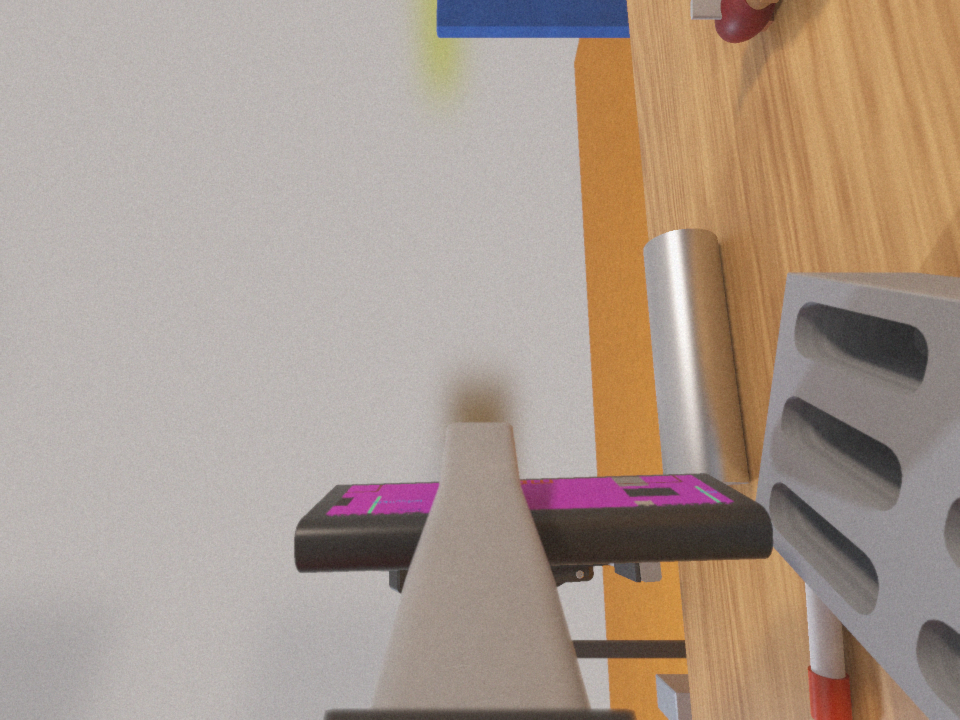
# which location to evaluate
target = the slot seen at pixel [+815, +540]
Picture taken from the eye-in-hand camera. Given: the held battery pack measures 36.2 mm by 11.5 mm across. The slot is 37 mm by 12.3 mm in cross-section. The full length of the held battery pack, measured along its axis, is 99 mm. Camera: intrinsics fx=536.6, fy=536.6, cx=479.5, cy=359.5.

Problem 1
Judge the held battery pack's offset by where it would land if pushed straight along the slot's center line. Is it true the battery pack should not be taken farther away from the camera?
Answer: Yes

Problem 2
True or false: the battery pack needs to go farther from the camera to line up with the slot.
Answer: False

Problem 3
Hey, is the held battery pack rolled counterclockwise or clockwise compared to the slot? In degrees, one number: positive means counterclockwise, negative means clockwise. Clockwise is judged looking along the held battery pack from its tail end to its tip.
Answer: +13

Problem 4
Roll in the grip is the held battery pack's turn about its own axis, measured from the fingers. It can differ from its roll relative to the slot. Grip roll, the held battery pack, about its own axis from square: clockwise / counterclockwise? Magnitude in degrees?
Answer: Counterclockwise, 20 degrees

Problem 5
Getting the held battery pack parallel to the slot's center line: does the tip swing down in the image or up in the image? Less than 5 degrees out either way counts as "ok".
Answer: ok

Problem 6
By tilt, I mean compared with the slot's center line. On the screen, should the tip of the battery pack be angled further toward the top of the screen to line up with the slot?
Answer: No

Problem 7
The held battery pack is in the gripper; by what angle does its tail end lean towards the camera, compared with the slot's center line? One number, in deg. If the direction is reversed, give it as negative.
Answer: -1

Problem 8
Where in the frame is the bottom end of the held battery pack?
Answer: (732, 511)

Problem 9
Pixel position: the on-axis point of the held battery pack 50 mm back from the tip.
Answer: (523, 517)

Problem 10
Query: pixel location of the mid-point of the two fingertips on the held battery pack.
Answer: (480, 497)

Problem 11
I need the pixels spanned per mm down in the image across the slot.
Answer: 5.0

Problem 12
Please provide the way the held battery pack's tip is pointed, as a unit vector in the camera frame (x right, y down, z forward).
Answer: [1.00, -0.03, -0.01]

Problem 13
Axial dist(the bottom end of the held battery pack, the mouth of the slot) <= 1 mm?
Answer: No

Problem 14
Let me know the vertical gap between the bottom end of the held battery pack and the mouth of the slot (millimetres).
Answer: 11.6 mm

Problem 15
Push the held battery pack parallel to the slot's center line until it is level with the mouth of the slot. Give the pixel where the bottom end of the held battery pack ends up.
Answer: (781, 511)

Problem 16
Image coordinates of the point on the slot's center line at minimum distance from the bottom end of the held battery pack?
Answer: (761, 540)

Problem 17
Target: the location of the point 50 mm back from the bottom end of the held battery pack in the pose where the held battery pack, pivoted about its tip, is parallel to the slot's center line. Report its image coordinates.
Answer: (523, 511)

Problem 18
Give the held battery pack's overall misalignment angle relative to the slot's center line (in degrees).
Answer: 2 degrees
